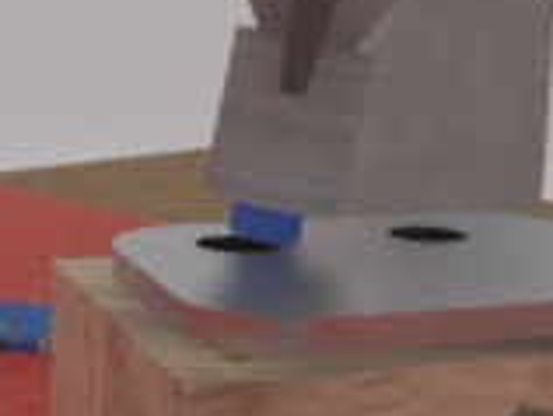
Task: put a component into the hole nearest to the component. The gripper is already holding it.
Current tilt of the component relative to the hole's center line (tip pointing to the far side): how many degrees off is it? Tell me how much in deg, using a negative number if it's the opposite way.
-2

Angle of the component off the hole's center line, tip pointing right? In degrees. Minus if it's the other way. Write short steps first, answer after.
Tip at (262, 235)
20 mm back along its center line: (286, 130)
If it were straight, that would be at (266, 128)
The difference has a component of 20.1 px right
At about 5.49 px/mm, that's 20.1 / 5.49 = 3.7 mm
Its tail end leans asin(3.7 / 20) = 11° that way, so its tip points left
Answer: -11

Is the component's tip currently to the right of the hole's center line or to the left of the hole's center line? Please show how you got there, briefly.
Tip at (262, 235), hole at (237, 243)
Gap along the axis ≈ 1.8 mm
Pushed straight in, it lands at (262, 245)
Its miss has a component of 25.4 px right
Scale that way ≈ 5.4 px/mm
Offset = 25.4 / 5.4 = 4.7 mm
Answer: Right
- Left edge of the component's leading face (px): (228, 228)
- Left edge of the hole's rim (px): (195, 242)
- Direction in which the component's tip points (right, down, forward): [-0.22, 0.96, 0.16]
